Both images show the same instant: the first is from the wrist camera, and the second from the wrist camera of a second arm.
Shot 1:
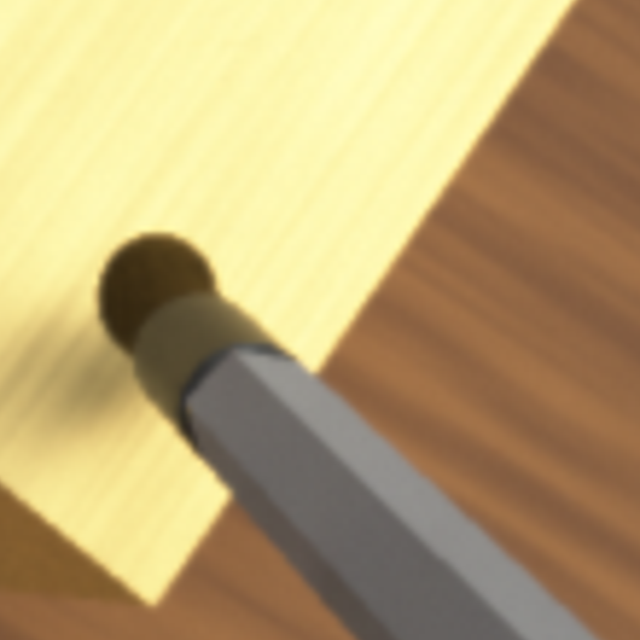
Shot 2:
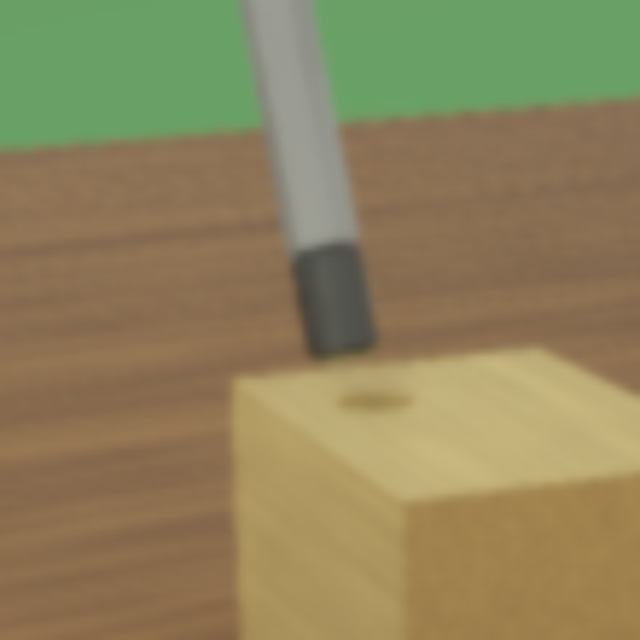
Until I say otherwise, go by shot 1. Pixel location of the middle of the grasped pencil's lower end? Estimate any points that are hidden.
[194, 352]
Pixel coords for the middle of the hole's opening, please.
[158, 298]
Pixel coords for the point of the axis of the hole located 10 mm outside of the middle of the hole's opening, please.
[224, 290]
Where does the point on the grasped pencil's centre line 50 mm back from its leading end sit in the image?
[437, 606]
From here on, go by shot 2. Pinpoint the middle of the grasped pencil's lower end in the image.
[345, 359]
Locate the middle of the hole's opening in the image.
[374, 401]
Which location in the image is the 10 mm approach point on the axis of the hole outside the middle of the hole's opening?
[373, 324]
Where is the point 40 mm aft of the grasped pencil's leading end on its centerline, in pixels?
[285, 51]
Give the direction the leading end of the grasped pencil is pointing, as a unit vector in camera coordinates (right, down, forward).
[0.19, 0.98, 0.03]
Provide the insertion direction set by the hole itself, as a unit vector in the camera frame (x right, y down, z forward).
[0.01, 0.93, 0.36]
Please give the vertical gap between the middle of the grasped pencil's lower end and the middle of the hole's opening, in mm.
5.1 mm
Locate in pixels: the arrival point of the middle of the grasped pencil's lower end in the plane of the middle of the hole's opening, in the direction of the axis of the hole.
[346, 398]
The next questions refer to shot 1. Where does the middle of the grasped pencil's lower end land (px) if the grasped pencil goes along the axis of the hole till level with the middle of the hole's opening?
[161, 354]
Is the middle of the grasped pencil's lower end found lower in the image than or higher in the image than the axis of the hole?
Lower
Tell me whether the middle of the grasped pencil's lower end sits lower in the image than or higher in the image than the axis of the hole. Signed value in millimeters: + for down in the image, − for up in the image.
4.2
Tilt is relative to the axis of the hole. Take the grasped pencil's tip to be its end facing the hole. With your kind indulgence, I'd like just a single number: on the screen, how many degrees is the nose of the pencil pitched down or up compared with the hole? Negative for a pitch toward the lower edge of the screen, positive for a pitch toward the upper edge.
+18°
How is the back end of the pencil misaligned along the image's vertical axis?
Tilted down
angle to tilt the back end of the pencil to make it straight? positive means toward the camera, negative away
-13°
